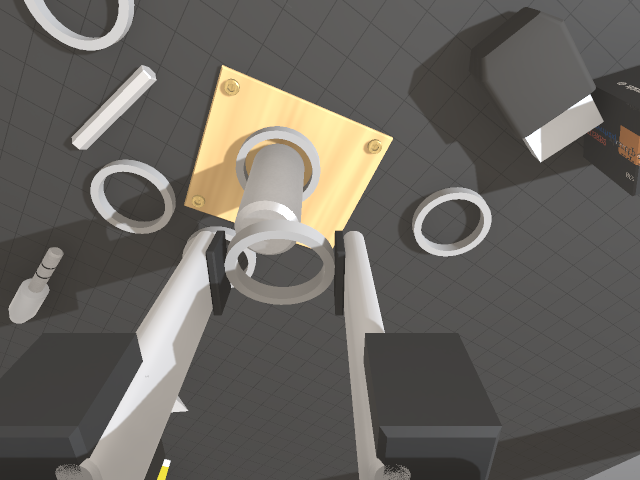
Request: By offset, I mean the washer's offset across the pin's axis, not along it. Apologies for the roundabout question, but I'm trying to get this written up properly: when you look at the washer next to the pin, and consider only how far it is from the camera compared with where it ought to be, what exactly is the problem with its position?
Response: It's too far from the camera

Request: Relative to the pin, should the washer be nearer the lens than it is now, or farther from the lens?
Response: Nearer

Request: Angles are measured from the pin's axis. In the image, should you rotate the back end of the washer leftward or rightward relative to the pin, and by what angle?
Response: Leftward, 3°

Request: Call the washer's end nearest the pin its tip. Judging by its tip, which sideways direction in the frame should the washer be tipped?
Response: Right

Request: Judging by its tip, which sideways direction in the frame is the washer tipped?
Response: Left

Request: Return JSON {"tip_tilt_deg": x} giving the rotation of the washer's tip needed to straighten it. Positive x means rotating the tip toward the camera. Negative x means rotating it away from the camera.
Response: {"tip_tilt_deg": -8}

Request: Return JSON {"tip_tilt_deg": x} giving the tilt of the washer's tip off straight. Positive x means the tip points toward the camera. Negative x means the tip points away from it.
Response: {"tip_tilt_deg": 8}

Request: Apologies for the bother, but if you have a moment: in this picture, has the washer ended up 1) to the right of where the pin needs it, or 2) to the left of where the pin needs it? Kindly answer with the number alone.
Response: 1

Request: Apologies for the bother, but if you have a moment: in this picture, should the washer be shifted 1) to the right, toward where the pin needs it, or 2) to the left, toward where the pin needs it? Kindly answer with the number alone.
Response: 2

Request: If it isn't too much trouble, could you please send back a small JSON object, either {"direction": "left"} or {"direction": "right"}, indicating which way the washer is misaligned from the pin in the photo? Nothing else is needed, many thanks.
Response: {"direction": "right"}
